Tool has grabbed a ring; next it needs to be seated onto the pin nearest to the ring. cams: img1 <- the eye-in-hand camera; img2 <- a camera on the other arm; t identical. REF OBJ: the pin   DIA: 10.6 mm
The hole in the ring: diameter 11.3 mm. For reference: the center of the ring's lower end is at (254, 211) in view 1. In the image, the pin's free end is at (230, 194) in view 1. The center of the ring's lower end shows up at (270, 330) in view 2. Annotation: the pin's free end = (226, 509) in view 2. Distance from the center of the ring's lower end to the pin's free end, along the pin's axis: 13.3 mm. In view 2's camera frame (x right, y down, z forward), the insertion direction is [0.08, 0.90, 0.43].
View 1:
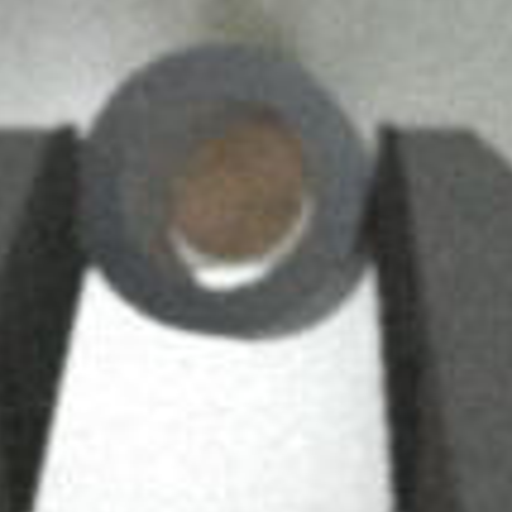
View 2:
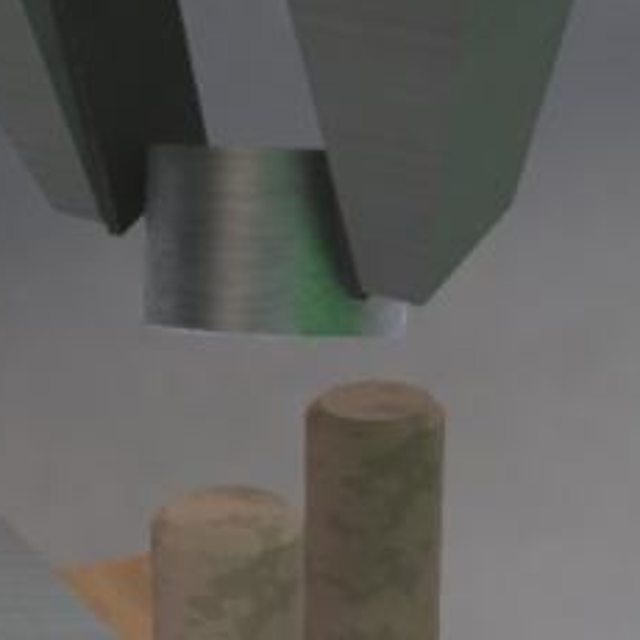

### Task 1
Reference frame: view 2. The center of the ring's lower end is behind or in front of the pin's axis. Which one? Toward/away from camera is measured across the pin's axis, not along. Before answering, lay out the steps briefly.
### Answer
Leading end at (270, 330), pin at (226, 509)
Gap along the axis ≈ 13.3 mm
Pushed straight on, it lands at (271, 515)
Its miss has a component of 6.3 px toward the viewer
Scale that way ≈ 5.9 px/mm
Offset = 6.3 / 5.9 = 1.1 mm
Final answer: In front

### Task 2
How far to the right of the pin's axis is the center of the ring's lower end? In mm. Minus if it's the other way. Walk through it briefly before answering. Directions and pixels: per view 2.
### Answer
Leading end at (270, 330), pin at (226, 509)
Gap along the axis ≈ 13.3 mm
Pushed straight on, it lands at (271, 515)
Its miss has a component of 45.0 px to the right
Scale that way ≈ 14.68 px/mm
Offset = 45.0 / 14.68 = 3.1 mm
Final answer: 3.1

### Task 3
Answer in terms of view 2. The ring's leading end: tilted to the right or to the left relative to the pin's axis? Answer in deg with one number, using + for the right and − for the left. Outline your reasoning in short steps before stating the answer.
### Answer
Leading end at (270, 330)
10 mm back along its center line: (280, 176)
If it were straight, that would be at (269, 182)
The difference has a component of 12.0 px to the right
At about 15.71 px/mm, that's 12.0 / 15.71 = 0.8 mm
Its tail end leans asin(0.8 / 10) = 5° that way, so its leading end points to the left
Final answer: -5

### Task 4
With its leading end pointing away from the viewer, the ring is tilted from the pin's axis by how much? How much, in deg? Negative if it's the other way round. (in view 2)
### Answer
-16
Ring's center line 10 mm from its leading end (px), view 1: (222, 192)
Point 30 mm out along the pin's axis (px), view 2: (219, 76)
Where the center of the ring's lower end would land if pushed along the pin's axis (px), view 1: (273, 182)
